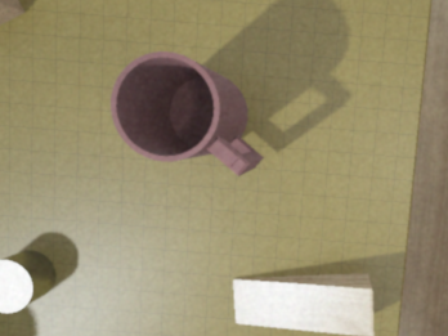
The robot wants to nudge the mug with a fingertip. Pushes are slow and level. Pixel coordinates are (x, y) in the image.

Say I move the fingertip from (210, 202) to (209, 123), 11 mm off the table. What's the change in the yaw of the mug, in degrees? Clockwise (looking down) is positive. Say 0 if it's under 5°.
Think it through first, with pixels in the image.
In the image, it goes mostly up.
The center of mass is at (198, 117). Projected to the push's height, it's at (210, 118).
The push's line passes through the center of mass.
Pushing up, through the center of mass, slides it with almost no turn.
Answer: 0
